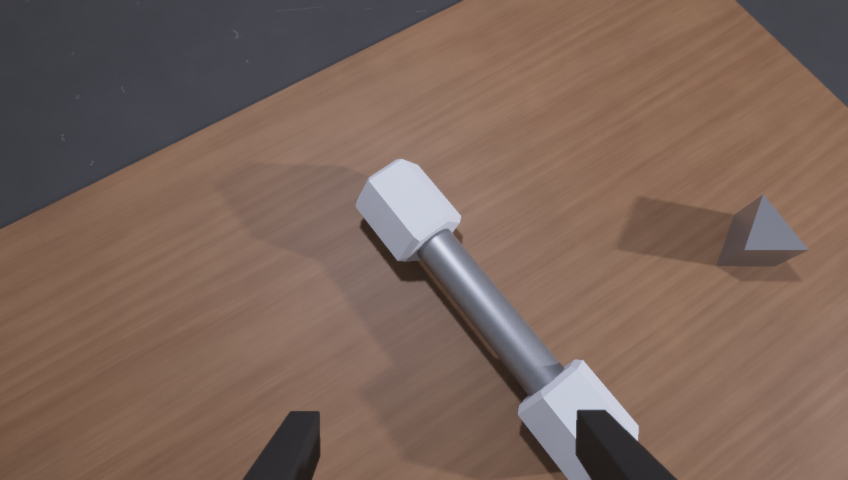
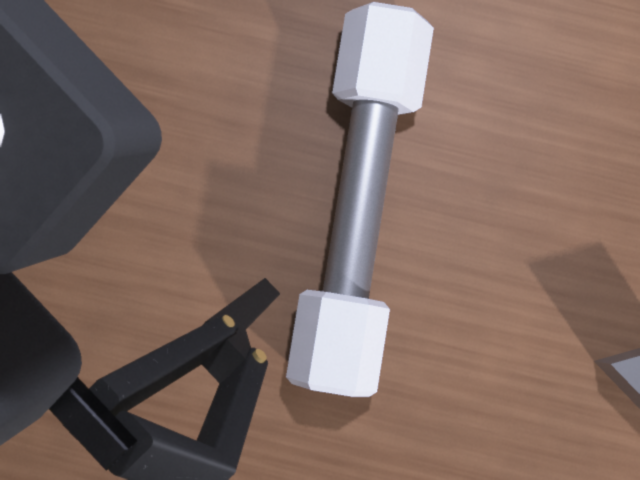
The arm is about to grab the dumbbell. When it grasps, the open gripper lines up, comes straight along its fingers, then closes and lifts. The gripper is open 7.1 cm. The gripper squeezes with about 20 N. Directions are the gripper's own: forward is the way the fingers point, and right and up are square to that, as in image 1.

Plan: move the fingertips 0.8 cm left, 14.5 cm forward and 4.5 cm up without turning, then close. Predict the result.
The fingers miss it, and close on air.

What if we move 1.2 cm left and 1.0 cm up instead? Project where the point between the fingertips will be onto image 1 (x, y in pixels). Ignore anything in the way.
(406, 400)

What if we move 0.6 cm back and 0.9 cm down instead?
(449, 475)
